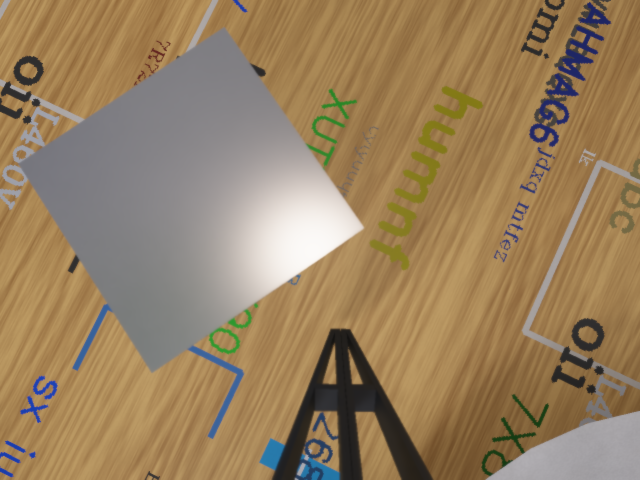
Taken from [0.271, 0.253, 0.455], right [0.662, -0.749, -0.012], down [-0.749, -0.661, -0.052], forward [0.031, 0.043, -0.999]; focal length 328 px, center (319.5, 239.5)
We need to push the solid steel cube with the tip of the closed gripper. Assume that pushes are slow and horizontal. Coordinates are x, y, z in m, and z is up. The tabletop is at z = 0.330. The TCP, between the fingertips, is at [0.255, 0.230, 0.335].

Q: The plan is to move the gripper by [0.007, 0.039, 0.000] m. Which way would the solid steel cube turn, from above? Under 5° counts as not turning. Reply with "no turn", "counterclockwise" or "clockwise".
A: no turn

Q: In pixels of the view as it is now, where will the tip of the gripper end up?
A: [272, 248]

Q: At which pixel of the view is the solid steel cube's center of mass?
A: [226, 212]
